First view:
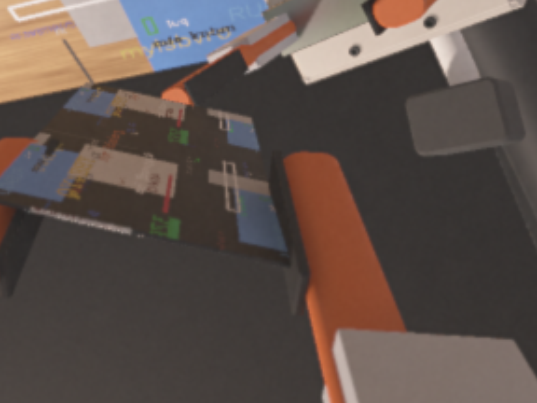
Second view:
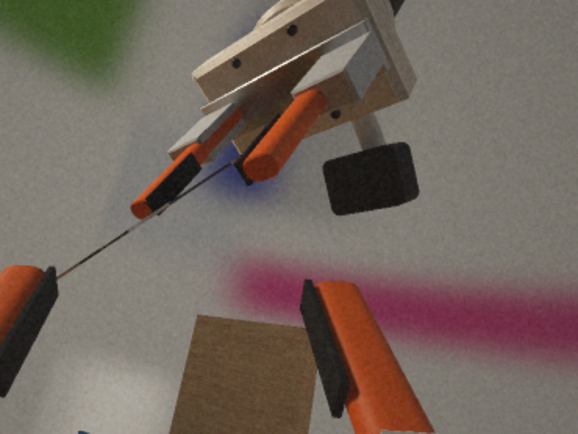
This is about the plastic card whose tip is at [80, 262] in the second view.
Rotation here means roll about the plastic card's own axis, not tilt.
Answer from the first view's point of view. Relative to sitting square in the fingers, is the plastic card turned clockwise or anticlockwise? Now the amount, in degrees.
clockwise, 10°
